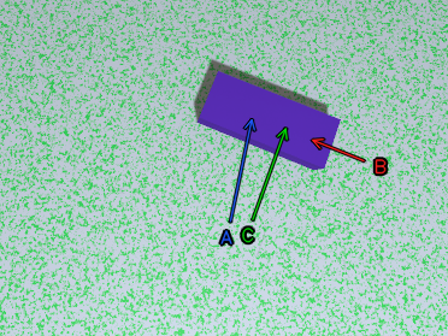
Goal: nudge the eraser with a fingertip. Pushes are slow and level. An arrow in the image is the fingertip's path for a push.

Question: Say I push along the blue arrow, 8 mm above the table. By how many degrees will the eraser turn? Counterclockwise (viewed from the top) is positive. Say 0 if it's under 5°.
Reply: -25
